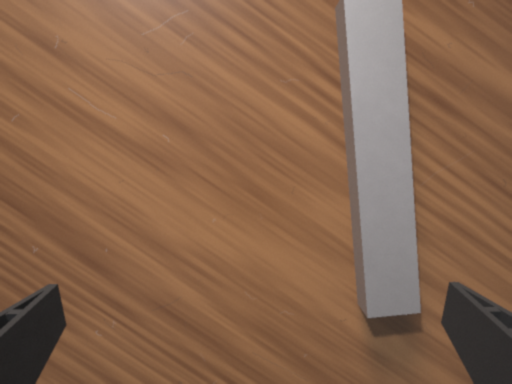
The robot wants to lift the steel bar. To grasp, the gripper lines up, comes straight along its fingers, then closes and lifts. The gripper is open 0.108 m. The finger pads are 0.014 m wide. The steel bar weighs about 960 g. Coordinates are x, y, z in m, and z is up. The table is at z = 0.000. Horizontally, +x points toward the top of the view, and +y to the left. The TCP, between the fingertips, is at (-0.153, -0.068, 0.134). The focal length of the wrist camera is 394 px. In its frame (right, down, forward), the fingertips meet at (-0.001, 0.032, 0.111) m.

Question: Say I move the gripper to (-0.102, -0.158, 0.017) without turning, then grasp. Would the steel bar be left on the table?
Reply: No

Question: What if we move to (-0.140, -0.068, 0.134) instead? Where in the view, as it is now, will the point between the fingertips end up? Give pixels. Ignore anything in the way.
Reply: (254, 256)

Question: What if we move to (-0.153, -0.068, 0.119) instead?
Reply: (254, 285)

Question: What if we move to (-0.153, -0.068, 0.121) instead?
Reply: (254, 287)

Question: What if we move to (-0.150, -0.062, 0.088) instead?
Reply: (238, 250)

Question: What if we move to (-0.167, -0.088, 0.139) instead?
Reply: (325, 357)
